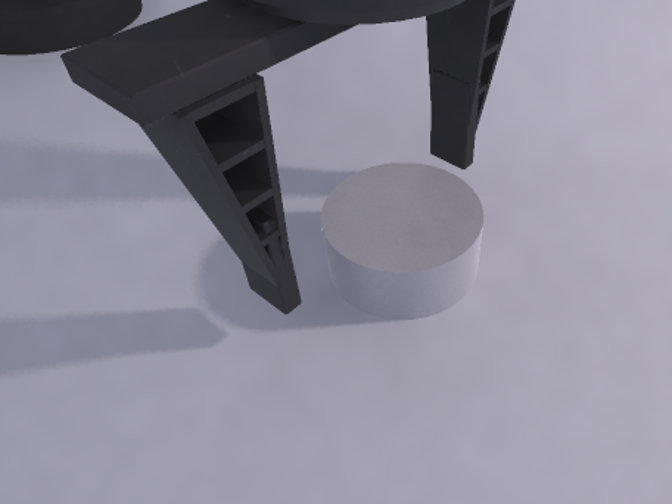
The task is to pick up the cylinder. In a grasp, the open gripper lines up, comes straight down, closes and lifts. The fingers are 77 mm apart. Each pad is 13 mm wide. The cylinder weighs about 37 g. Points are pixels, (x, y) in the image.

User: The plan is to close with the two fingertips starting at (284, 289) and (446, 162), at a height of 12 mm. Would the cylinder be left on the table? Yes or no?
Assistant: No
